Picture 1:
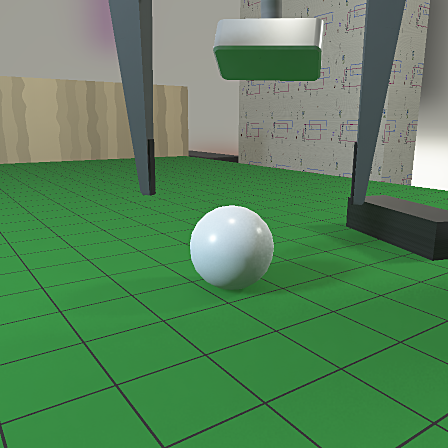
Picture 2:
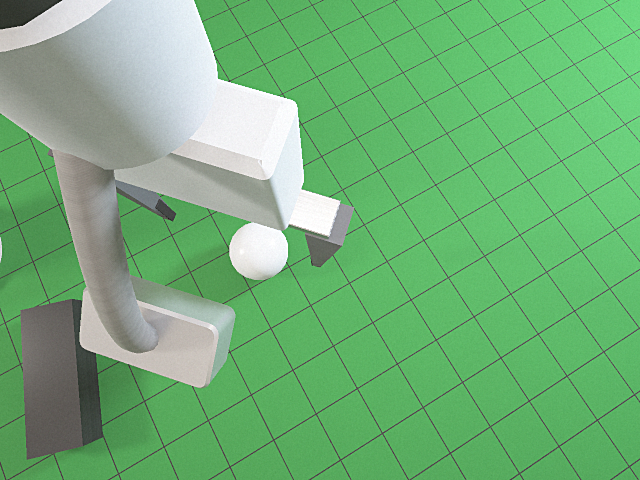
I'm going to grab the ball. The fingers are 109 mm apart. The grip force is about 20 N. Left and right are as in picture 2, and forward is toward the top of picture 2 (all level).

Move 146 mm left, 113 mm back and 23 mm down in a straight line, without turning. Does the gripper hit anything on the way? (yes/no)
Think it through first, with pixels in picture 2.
Path of the gripper's tip: [242, 239] to [41, 396]
Height above the table: 52 mm to 29 mm
Nothing is in the way.
Answer: no
